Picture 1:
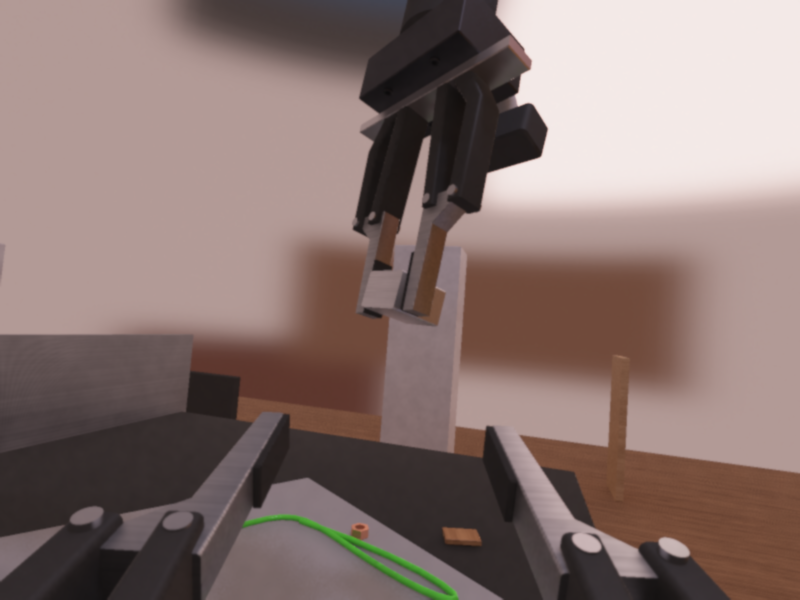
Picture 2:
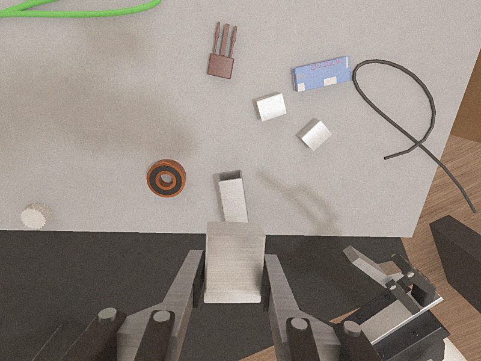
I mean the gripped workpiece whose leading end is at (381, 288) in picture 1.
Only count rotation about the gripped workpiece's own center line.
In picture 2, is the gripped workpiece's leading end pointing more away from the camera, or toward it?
away

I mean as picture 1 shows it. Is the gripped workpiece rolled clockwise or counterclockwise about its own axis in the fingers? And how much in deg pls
5° clockwise

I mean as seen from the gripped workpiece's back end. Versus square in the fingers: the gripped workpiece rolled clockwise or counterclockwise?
counterclockwise
